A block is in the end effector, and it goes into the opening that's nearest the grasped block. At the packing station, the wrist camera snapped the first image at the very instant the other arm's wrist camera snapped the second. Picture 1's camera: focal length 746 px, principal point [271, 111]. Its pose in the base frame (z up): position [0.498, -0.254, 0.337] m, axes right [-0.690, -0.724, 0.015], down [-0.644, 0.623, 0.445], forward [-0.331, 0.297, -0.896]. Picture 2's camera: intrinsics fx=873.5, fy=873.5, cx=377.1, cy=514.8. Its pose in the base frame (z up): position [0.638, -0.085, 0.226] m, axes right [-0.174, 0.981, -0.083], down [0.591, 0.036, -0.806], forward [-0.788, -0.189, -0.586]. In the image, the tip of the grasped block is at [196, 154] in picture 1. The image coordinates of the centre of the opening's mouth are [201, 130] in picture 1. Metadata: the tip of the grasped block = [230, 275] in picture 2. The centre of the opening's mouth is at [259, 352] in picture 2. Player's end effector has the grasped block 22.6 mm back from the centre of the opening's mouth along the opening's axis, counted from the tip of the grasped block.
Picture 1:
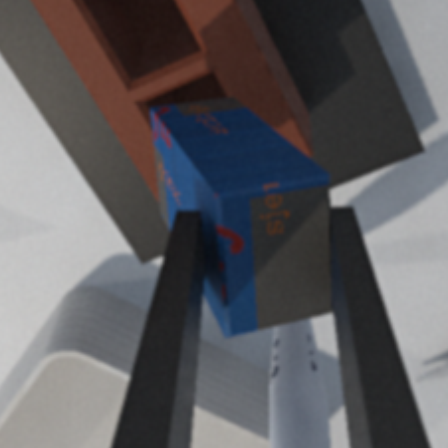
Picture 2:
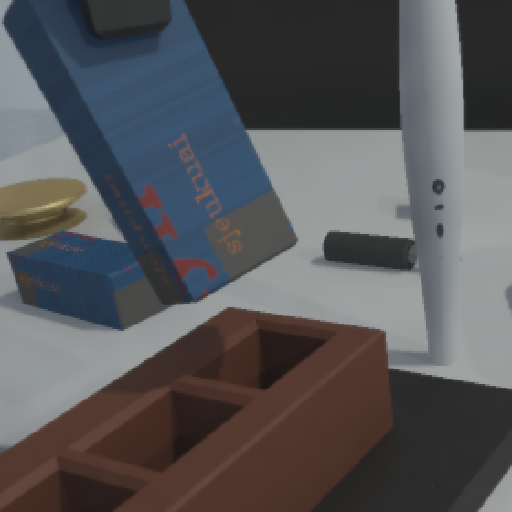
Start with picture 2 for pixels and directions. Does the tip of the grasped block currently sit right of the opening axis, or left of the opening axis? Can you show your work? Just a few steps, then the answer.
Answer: Leading end at [230, 275], opening at [259, 352]
Gap along the axis ≈ 22.6 mm
Pushed straight in, it lands at [245, 356]
Its miss has a component of 14.7 px left
Scale that way ≈ 3.71 px/mm
Offset = 14.7 / 3.71 = 4.0 mm
Answer: Left
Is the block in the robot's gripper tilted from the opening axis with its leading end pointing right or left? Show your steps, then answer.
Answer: Leading end at [230, 275]
50 mm back along its center line: [125, 76]
If it were straight, that would be at [189, 57]
The difference has a component of 68.3 px left
At about 4.48 px/mm, that's 68.3 / 4.48 = 15.2 mm
Its tail end leans asin(15.2 / 50) = 18° that way, so its leading end points right
Answer: Right
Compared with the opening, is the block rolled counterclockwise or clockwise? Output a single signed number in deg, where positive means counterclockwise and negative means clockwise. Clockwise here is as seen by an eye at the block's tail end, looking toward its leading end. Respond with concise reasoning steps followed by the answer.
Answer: Across its leading end, its midline runs from [182, 304] to [276, 249]
Matched to the opening, that would run from [194, 300] to [263, 253]
So it's rolled about 24° clockwise
Answer: -24
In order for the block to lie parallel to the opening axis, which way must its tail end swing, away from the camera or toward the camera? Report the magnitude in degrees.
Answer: Toward, 12°
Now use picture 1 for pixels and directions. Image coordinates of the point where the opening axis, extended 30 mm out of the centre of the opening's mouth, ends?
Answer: [194, 180]
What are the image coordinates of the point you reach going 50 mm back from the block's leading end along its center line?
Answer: [247, 218]
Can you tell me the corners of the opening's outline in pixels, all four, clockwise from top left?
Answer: [142, 104], [213, 73], [258, 156], [190, 184]
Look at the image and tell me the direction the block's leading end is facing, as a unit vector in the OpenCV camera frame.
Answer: [-0.33, -0.24, 0.91]
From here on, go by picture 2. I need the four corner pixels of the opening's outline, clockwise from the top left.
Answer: [186, 370], [256, 322], [329, 333], [263, 385]
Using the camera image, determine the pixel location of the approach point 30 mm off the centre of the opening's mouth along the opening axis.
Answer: [240, 243]
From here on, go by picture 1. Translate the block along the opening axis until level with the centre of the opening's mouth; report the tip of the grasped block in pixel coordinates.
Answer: [201, 118]
